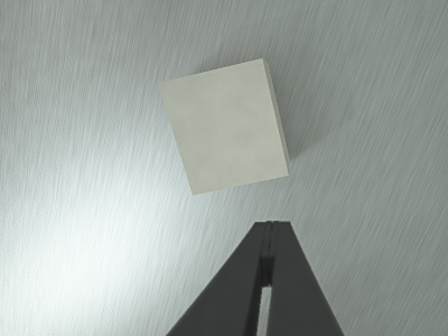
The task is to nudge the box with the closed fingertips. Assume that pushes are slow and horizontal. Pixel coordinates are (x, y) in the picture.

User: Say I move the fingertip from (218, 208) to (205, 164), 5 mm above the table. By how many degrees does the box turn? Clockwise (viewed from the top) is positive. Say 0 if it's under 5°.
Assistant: 12
